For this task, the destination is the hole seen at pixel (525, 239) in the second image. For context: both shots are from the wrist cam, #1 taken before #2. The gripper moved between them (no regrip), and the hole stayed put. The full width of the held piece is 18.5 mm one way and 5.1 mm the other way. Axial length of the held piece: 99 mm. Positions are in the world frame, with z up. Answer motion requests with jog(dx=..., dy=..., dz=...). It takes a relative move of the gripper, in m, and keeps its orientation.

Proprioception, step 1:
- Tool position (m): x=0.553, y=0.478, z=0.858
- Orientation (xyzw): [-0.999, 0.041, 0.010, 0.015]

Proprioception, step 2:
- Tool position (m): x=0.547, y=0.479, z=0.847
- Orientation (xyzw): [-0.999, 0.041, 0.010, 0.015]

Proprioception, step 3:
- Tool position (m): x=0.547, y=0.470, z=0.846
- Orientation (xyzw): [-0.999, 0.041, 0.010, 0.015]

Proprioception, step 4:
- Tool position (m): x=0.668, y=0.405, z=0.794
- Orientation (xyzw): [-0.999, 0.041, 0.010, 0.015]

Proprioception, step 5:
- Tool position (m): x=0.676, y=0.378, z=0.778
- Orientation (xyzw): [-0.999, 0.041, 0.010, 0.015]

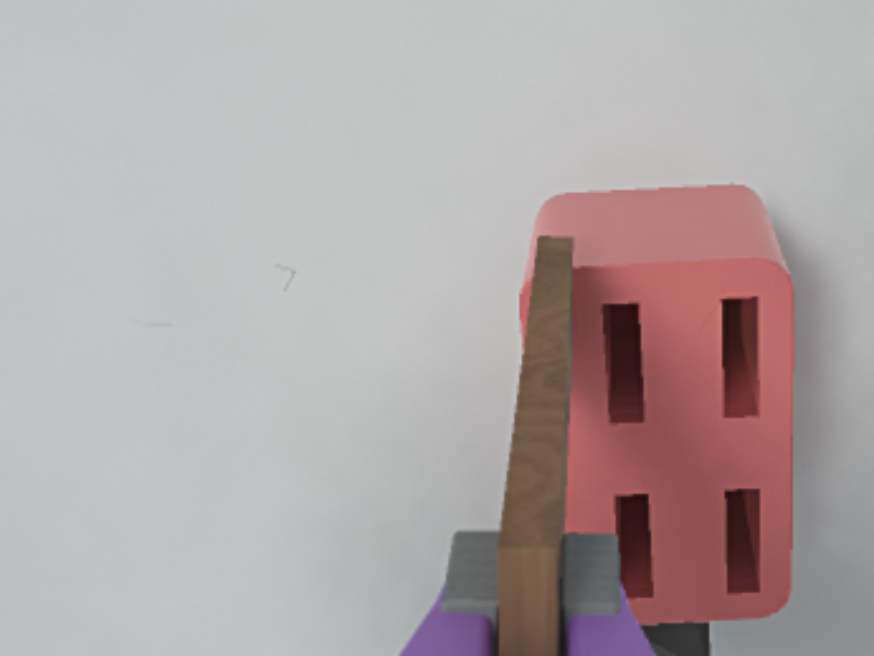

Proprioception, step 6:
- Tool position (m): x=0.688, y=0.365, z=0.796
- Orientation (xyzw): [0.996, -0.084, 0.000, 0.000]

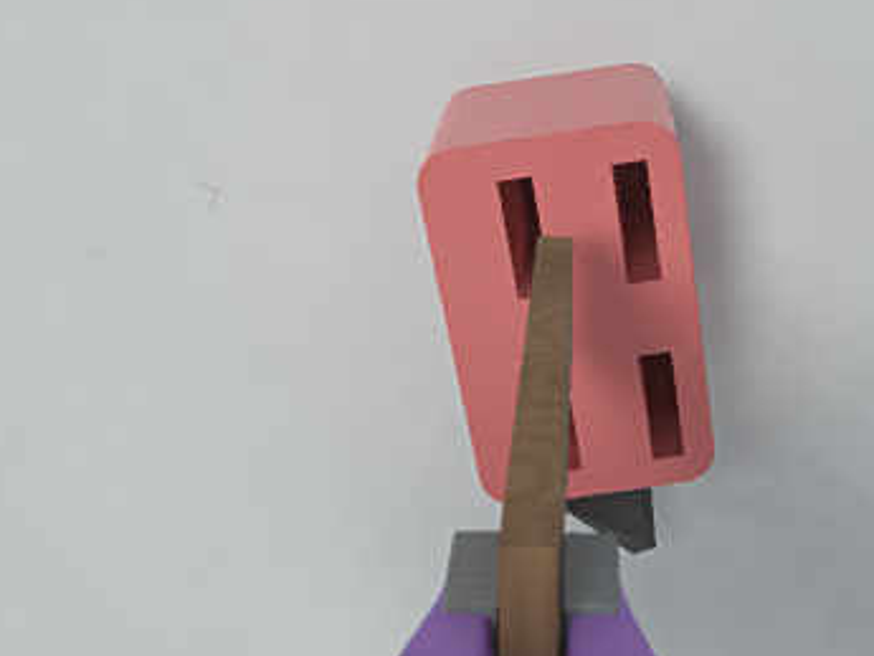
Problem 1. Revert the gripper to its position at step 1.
jog(dx=-0.135, dy=0.113, dz=0.062)
